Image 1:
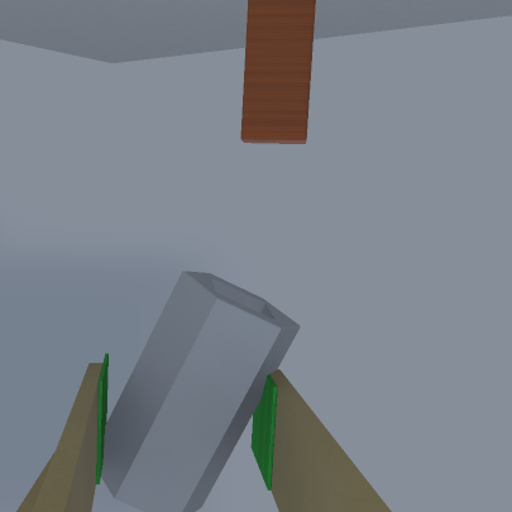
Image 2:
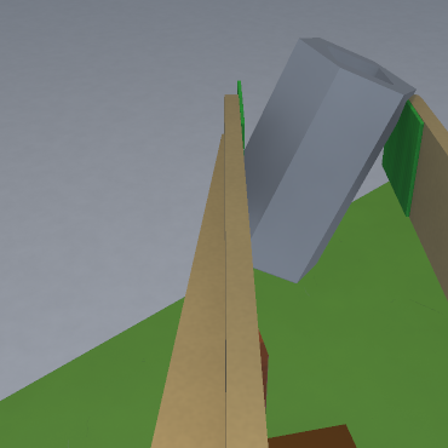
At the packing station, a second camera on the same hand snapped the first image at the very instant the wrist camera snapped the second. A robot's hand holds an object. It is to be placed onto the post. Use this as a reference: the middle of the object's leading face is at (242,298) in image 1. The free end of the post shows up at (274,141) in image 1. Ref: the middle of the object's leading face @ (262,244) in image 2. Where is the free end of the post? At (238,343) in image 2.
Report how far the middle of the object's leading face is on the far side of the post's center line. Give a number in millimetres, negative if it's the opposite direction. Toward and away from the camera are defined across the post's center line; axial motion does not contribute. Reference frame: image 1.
-2.9
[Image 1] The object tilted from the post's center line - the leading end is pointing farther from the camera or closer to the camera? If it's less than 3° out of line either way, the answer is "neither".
neither
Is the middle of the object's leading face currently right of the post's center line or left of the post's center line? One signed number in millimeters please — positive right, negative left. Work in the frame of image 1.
-4.6
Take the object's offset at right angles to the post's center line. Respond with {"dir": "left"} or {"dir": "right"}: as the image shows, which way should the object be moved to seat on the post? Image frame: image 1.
{"dir": "right"}
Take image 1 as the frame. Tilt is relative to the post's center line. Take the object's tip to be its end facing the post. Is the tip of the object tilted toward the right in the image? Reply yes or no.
yes
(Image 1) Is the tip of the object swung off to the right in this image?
Yes.
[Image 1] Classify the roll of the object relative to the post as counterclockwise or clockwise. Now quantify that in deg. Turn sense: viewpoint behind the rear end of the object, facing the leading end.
11.9° clockwise
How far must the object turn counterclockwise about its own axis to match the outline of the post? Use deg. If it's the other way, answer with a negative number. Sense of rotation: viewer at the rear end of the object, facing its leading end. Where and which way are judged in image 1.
11.9
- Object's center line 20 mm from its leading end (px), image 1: (199,380)
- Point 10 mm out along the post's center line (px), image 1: (271,191)
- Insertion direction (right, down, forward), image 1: [0.03, -0.99, -0.14]
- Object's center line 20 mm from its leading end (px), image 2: (301,171)
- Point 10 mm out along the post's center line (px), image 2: (239,312)
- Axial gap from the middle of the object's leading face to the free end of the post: 32.0 mm
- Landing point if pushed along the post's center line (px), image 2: (258,349)
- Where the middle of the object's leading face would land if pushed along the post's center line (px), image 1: (251,140)
